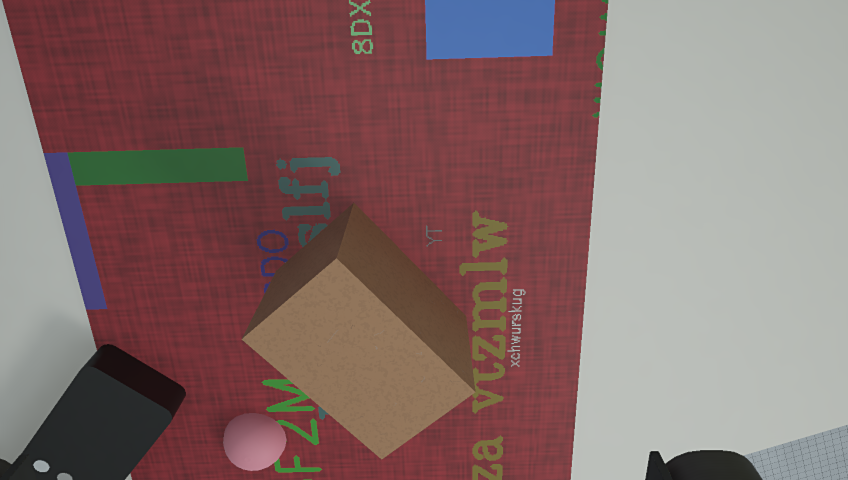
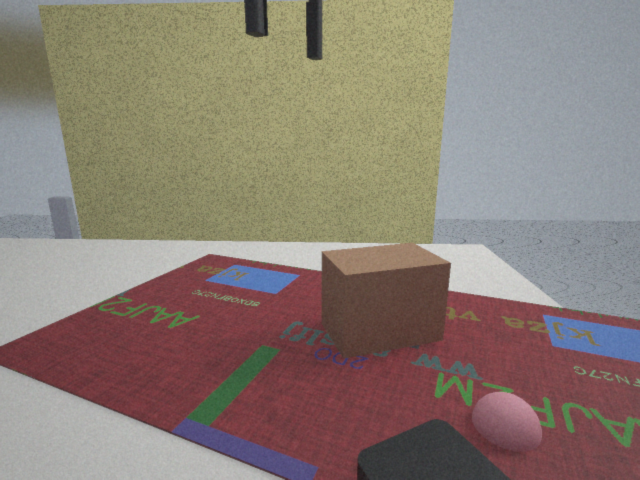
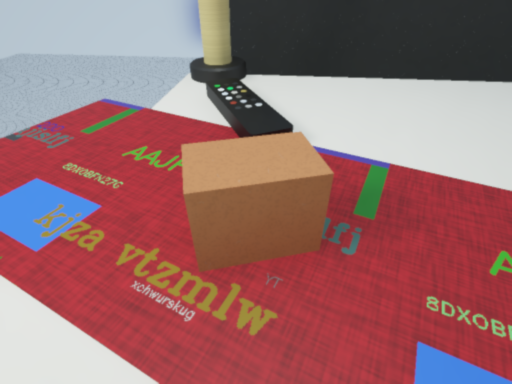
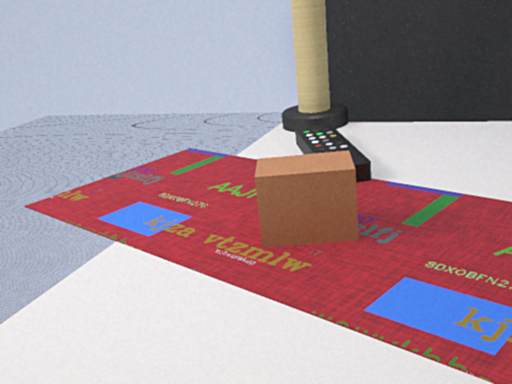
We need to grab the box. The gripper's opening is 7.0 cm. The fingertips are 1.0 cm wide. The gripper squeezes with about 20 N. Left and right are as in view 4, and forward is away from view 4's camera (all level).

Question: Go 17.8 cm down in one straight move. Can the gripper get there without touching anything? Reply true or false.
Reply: true
